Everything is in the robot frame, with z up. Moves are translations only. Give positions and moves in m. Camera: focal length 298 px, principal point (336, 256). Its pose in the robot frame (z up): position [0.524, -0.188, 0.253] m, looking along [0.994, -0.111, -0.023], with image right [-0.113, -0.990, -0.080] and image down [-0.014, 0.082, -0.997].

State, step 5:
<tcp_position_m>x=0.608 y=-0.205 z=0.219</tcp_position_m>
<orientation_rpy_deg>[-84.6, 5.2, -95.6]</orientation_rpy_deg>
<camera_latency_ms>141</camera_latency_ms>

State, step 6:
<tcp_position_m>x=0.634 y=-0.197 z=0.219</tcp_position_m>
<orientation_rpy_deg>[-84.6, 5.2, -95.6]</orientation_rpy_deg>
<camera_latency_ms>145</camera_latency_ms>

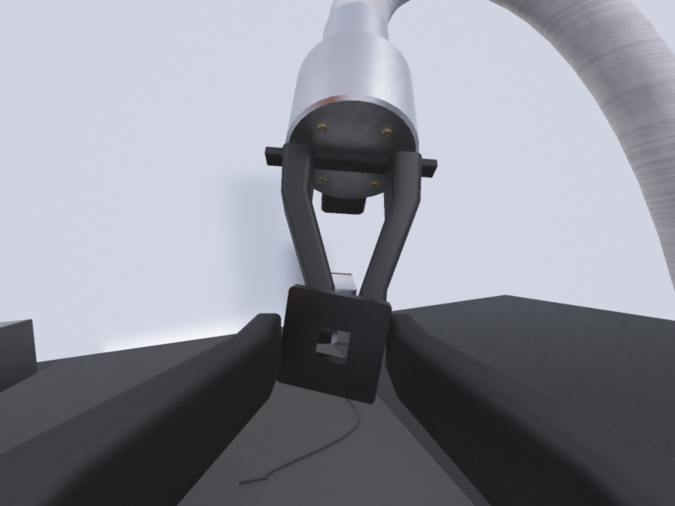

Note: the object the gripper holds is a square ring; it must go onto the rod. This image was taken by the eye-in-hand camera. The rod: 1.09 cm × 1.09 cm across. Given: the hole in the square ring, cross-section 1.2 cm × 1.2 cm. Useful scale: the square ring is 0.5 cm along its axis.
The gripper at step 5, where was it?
x=0.608 y=-0.205 z=0.219

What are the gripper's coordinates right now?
x=0.634 y=-0.197 z=0.219

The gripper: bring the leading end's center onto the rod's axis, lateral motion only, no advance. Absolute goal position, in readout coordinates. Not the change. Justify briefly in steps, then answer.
Now at x=0.634 y=-0.197 z=0.219
Move by x=0.000 y=-0.005 z=-0.001
x: 0.634 + 0.000 = 0.634
y: -0.197 - 0.005 = -0.202
z: 0.219 - 0.001 = 0.218
Answer: x=0.634 y=-0.202 z=0.218

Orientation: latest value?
[-84.6, 5.2, -95.6]
